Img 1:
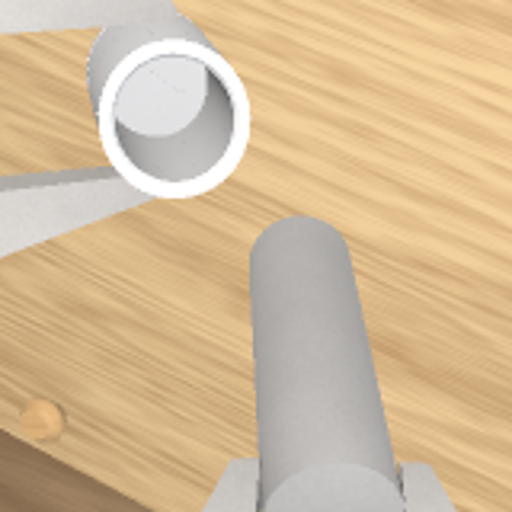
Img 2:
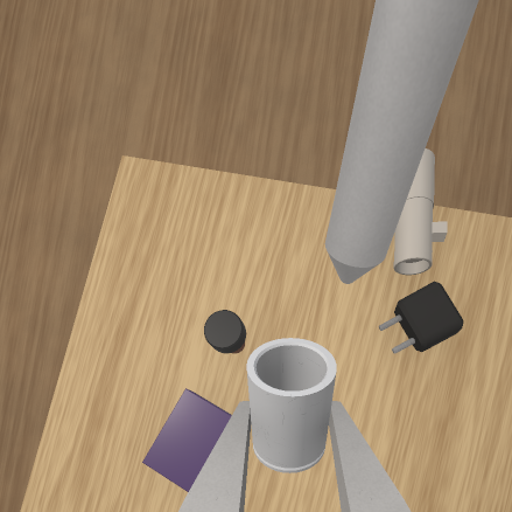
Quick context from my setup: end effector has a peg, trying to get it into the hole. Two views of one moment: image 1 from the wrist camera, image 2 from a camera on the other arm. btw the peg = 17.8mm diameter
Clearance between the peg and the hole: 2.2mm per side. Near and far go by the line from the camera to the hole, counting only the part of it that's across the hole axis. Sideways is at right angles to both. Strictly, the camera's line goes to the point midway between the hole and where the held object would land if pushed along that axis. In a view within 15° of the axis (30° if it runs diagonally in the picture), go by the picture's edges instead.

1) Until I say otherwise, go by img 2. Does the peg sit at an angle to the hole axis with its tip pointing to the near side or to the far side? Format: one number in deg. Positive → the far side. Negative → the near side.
9
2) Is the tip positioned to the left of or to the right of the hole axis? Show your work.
Tip at (346, 279), hole at (291, 365)
Gap along the axis ≈ 18.3 mm
Pushed straight in, it lands at (339, 329)
Its miss has a component of 44.6 px right
Scale that way ≈ 3.05 px/mm
Offset = 44.6 / 3.05 = 14.6 mm
Answer: Right
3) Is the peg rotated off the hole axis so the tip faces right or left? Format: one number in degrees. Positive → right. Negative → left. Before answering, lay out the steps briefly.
Tip at (346, 279)
50 mm back along its center line: (407, 67)
If it were straight, that would be at (377, 56)
The difference has a component of 27.6 px right
At about 4.93 px/mm, that's 27.6 / 4.93 = 5.6 mm
Its tail end leans asin(5.6 / 50) = 6° that way, so its tip points left
Answer: -6
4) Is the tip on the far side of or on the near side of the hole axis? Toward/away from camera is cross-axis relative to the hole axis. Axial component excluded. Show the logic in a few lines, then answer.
Img 2: tip at (346, 279), hole at (291, 365)
Img 1: tip at (296, 238), hole at (175, 122)
Let g be the gap along the axis, d the offset away from img 2's camera, and s the offset to the right in img 2
s ≈ 14.6 mm
In img 2 it looks 26.5 mm out along the axis: 0.77 g + 0.64 d - 0.05 s = 26.5
In img 1 it looks 10.0 mm across the axis (right is positive): 0.85 d - 0.52 s = 10.0
Solving: g = 18.2 mm, d = 20.7 mm
Answer: Far side
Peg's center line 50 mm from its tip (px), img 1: (315, 384)
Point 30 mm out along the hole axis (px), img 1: (198, 167)
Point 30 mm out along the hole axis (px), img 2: (294, 273)
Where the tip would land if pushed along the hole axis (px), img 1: (275, 207)
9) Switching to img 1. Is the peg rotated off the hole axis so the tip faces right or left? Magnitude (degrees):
Right, 11°
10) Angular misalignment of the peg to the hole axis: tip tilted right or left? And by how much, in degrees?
Right, 11°
